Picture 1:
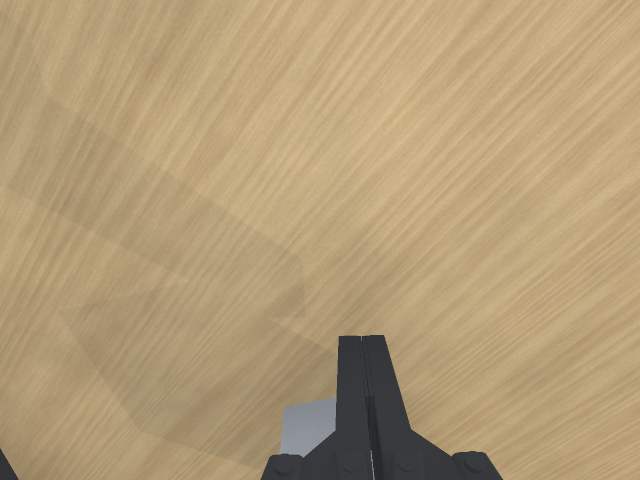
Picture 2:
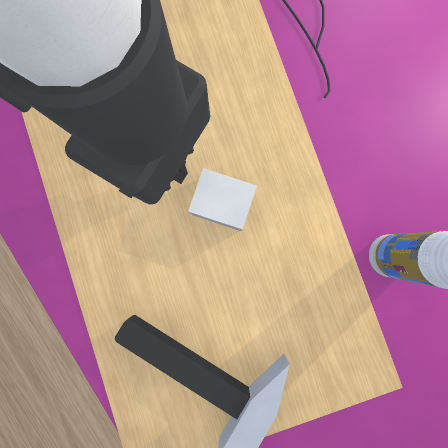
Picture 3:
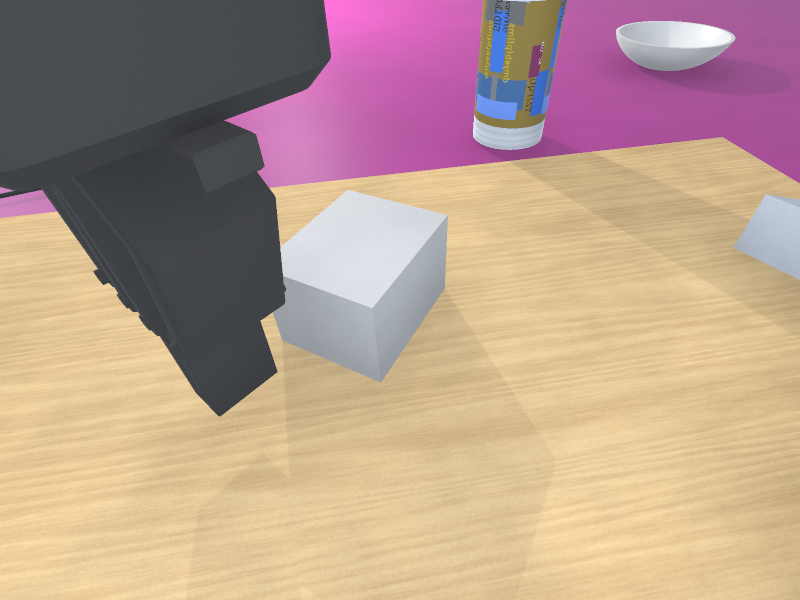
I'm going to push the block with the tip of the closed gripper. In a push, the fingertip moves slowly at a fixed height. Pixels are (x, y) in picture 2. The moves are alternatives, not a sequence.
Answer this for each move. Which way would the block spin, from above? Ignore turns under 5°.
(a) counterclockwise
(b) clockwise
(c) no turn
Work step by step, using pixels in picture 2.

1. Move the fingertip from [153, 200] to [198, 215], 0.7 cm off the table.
Center of mass: [222, 201]
Looking along the push, its line passes 2.2 cm right of the center of mass.
Pushing on the right turns it counterclockwise.
Answer: a

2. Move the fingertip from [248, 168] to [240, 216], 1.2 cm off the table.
Center of mass: [222, 201]
Looking along the push, its line passes 2.2 cm left of the center of mass.
Pushing on the left turns it clockwise.
Answer: b

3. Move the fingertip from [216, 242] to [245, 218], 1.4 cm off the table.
Center of mass: [222, 201]
Looking along the push, its line passes 3.1 cm right of the center of mass.
Pushing on the right turns it counterclockwise.
Answer: a

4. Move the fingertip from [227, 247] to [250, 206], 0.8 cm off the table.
Center of mass: [222, 201]
Looking along the push, its line passes 3.0 cm right of the center of mass.
Pushing on the right turns it counterclockwise.
Answer: a
